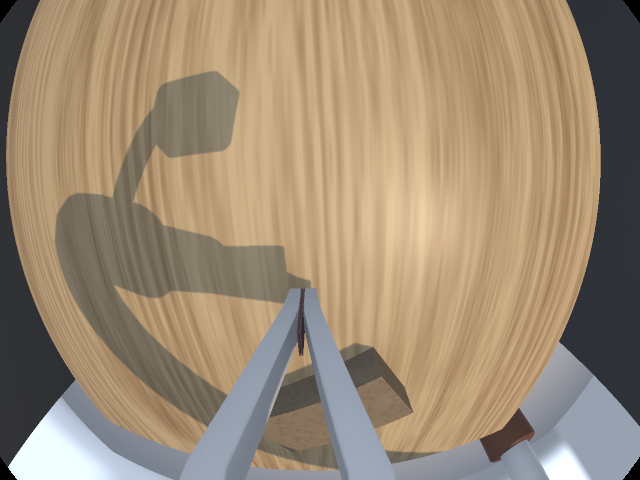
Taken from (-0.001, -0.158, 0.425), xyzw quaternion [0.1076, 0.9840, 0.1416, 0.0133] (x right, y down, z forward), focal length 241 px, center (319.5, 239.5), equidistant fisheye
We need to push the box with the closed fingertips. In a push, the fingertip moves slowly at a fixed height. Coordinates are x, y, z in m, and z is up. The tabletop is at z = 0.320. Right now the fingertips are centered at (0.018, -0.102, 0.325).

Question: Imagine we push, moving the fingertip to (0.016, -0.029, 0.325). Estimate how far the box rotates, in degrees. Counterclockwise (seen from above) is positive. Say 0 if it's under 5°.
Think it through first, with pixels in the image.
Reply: The push goes from (303, 300) to (337, 391).
In the image, it goes mostly down.
The center of mass is at (327, 410). Projected to the push's height, it's at (327, 403).
The push's line passes right of the center of mass.
Pushing down, right of the center of mass, turns it clockwise.
Answer: -24

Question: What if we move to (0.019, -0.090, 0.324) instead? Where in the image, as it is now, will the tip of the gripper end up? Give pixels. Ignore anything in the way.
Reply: (308, 318)

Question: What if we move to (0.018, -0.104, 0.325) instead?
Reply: (302, 296)
